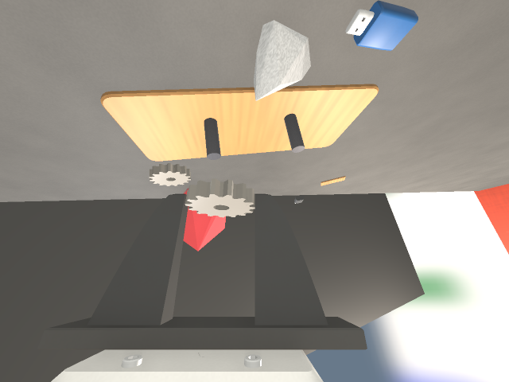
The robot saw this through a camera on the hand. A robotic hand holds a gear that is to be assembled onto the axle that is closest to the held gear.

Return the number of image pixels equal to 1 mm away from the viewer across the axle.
0.8
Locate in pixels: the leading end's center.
(222, 194)
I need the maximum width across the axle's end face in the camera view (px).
14 px
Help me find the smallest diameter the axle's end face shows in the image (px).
7 px
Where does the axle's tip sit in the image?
(214, 156)
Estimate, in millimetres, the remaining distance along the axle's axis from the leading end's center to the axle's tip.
24.0 mm
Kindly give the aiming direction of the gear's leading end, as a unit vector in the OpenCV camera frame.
[0.00, -0.91, 0.42]
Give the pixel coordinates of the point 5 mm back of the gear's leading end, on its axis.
(221, 202)
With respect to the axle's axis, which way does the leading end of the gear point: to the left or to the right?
Right
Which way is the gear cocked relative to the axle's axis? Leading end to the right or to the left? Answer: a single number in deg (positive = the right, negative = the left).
10.0
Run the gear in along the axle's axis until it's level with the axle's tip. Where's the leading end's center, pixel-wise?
(218, 155)
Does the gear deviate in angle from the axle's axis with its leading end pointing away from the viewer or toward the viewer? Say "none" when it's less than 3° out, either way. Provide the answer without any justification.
Away
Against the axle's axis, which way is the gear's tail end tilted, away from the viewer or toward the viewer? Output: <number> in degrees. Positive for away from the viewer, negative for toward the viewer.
-5.3
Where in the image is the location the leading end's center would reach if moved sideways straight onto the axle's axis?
(218, 195)
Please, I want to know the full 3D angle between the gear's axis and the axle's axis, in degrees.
11.3°
